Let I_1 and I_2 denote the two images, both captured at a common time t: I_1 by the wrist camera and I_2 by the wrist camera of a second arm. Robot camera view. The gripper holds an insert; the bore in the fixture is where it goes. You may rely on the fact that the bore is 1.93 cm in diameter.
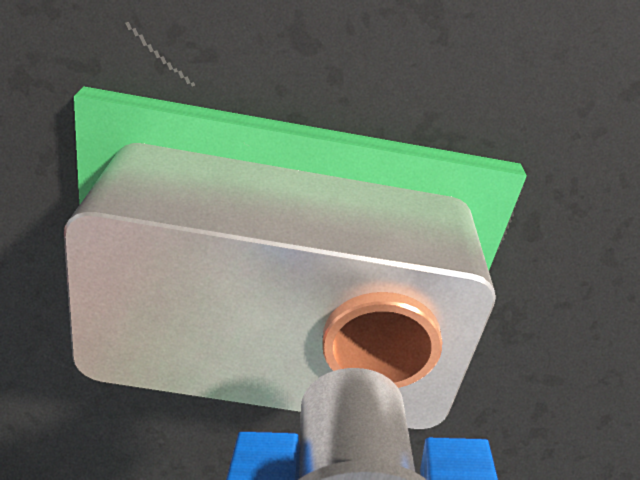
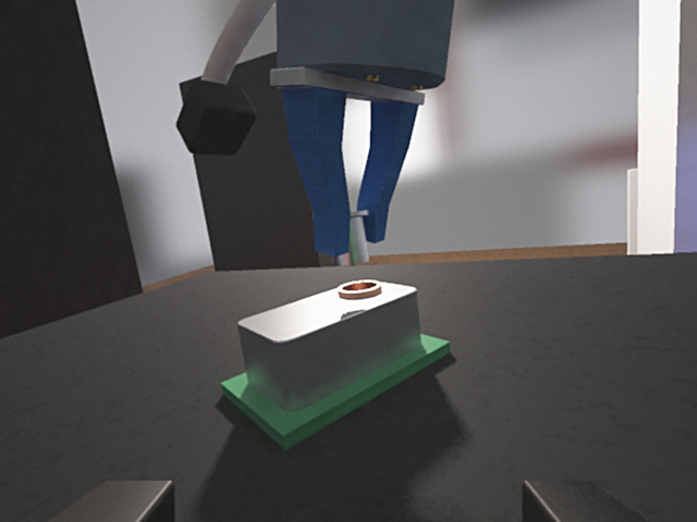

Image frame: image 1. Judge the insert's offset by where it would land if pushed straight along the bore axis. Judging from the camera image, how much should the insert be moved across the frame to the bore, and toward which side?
6 mm toward the right
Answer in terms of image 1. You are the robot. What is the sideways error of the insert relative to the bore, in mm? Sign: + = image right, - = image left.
-6 mm
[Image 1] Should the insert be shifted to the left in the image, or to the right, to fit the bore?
It should be shifted to the right.
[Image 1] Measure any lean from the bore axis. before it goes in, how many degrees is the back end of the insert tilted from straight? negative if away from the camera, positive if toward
+4°
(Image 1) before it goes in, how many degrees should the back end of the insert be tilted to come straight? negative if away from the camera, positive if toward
-4°
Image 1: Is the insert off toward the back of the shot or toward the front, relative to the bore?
Toward the back
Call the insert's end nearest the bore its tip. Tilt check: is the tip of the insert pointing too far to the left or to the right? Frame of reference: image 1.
left
